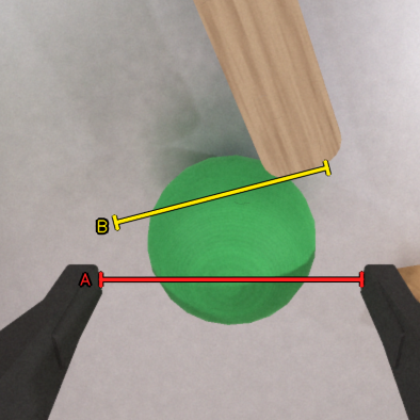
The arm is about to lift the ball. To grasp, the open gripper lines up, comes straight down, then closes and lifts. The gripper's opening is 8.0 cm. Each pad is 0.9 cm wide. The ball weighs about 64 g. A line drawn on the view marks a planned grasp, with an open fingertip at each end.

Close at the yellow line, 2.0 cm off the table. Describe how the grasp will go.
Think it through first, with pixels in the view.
Open fingertips: (116, 222) and (326, 167)
Way in: clear.
The fingers overlap it by 3.7 cm from their tips.
Width at the pads: 5.5 cm
Once gripped, the pads press on it about 15° from head-on.
Weight: about 64 g
Center of mass: (232, 239), 1.4 cm horizontally from the middle of where it's gripped
The pads can hold that.
Answer: It's held firmly, and lifts cleanly.
